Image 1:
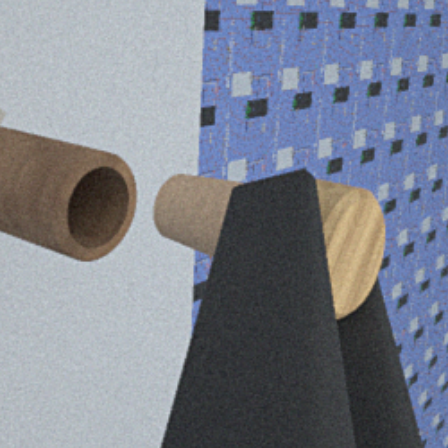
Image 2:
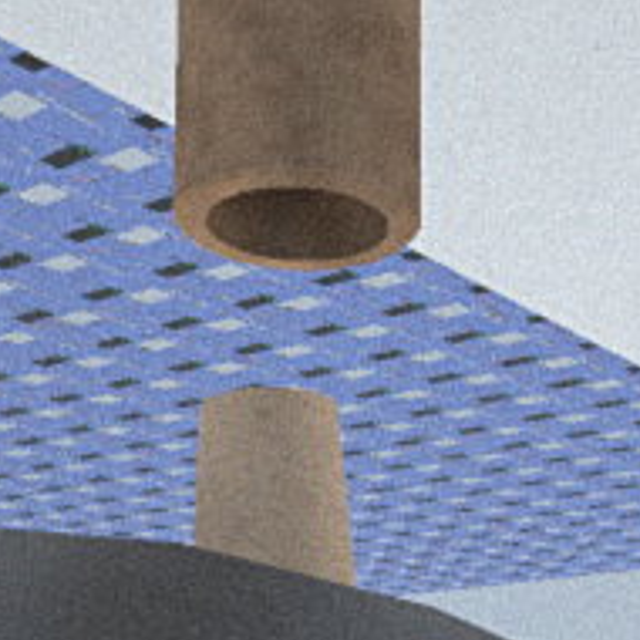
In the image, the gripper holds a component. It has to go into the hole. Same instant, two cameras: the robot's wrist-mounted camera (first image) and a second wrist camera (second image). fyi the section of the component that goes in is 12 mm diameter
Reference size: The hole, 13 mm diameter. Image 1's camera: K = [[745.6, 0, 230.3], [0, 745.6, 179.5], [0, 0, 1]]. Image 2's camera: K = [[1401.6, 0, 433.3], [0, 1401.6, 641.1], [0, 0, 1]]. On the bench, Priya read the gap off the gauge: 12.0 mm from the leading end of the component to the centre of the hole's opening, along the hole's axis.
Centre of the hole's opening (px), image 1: x=99, y=207
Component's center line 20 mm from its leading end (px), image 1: x=285, y=236
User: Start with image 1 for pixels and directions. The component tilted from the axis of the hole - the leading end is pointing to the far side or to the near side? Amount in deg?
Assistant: 2° to the far side
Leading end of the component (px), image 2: x=269, y=407
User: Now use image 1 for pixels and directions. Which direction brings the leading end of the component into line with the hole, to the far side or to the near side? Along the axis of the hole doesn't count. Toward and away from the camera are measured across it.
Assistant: Near side
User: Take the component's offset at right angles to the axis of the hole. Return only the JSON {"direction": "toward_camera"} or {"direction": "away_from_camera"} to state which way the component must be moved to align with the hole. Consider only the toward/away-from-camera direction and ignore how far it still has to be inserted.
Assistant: {"direction": "toward_camera"}
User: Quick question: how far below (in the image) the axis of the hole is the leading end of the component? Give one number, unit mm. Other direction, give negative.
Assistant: -3.5
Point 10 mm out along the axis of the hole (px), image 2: x=296, y=363
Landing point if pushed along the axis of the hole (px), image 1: x=119, y=190
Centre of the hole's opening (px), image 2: x=298, y=226
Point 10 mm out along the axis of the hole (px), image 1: x=146, y=221
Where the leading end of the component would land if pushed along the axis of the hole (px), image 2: x=271, y=249
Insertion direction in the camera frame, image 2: [0.00, -0.99, 0.11]
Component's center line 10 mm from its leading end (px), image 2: x=272, y=542
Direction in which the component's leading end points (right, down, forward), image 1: [-0.77, -0.18, 0.61]
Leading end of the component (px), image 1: x=176, y=206
